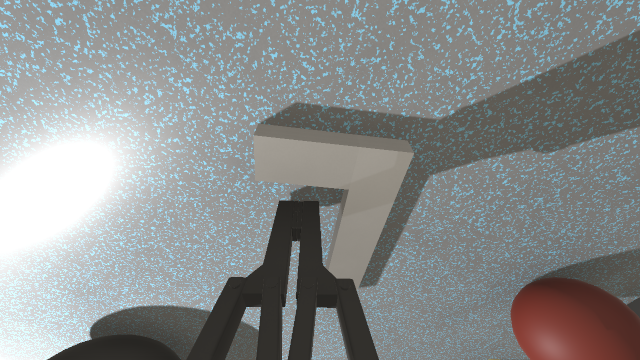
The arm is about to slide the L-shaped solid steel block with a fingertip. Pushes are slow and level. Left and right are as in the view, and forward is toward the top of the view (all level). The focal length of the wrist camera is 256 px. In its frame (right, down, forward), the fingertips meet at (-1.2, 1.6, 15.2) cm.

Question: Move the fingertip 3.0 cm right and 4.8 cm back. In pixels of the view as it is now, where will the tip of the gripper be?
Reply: (345, 256)

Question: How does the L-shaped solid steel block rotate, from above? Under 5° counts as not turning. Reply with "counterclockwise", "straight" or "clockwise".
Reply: counterclockwise

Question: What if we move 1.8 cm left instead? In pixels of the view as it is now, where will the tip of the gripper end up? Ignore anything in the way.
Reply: (268, 207)
